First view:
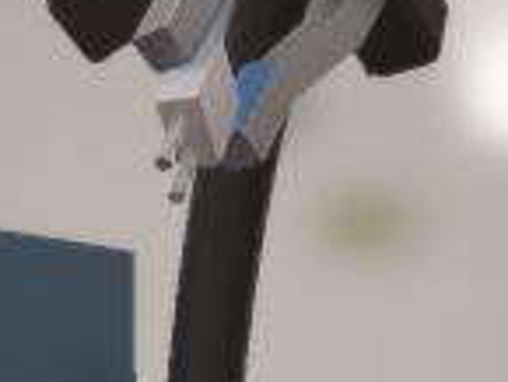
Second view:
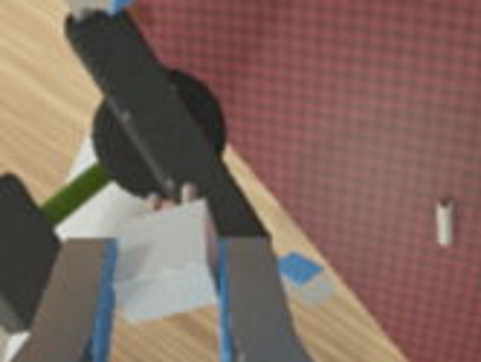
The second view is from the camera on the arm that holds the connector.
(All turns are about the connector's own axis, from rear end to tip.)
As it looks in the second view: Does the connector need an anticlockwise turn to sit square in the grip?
No

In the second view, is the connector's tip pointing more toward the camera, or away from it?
Away
